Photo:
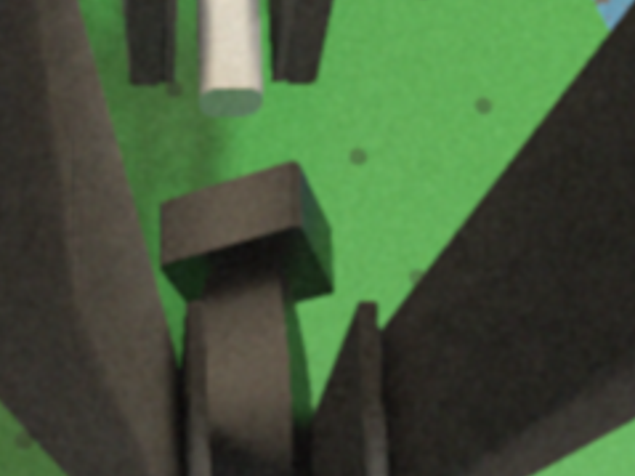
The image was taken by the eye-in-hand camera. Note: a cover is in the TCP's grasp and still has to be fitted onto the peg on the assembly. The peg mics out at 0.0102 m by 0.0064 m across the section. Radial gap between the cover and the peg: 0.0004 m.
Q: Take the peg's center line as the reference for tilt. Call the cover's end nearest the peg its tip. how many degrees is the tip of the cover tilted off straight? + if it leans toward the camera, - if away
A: -2°
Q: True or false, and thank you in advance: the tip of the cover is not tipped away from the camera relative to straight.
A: False
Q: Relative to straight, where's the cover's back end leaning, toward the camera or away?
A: It's leaning toward the camera.
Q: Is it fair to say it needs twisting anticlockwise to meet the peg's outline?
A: No
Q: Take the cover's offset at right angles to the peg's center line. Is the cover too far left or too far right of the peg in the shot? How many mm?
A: Right, 2 mm
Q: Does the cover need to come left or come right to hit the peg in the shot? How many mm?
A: Left, 2 mm
